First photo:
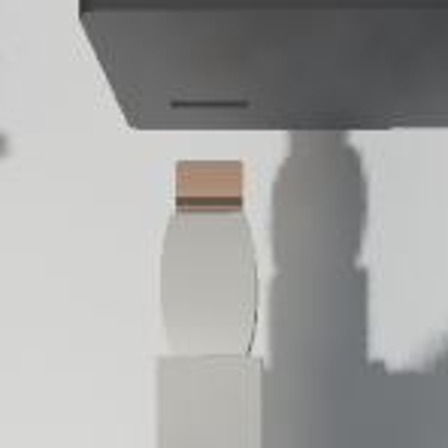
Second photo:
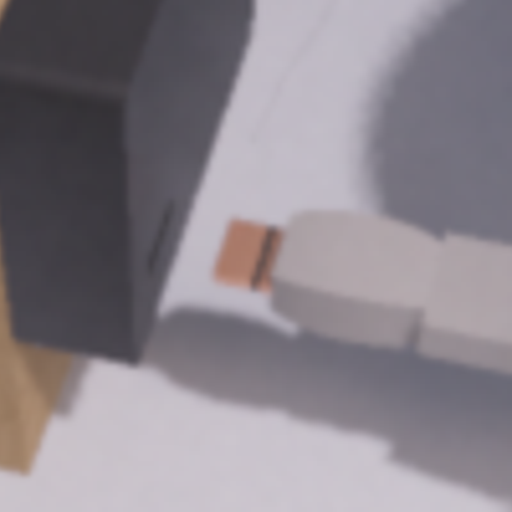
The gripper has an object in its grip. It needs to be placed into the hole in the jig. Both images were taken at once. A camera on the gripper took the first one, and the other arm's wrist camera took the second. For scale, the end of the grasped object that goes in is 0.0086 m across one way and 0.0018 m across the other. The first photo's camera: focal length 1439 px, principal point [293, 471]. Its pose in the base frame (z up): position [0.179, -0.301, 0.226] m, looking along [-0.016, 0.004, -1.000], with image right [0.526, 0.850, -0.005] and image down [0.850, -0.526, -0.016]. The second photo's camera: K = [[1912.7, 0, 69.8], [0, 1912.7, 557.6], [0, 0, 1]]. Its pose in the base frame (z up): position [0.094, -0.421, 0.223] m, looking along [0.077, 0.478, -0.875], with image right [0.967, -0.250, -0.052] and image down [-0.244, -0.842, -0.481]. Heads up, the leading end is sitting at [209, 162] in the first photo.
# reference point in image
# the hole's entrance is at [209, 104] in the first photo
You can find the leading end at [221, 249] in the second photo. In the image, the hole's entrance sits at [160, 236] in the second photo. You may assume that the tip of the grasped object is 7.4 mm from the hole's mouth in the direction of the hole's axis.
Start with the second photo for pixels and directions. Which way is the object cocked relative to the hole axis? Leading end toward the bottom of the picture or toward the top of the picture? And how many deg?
0°
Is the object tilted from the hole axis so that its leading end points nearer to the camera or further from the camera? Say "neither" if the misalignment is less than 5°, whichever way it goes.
neither
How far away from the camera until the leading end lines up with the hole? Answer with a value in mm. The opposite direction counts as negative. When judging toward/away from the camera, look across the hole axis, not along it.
0.0
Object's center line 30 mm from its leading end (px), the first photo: [210, 396]
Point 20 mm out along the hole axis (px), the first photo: [210, 260]
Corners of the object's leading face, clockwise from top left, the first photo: [177, 160], [241, 160], [242, 163], [178, 163]
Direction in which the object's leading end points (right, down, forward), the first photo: [0.00, -1.00, 0.02]
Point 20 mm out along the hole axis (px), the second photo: [326, 271]
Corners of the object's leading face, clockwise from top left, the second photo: [230, 218], [229, 227], [212, 280], [212, 271]
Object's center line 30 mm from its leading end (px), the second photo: [475, 302]
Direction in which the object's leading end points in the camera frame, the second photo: [-0.96, -0.23, 0.18]
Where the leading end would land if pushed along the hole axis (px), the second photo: [160, 236]
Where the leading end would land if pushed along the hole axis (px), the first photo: [209, 104]
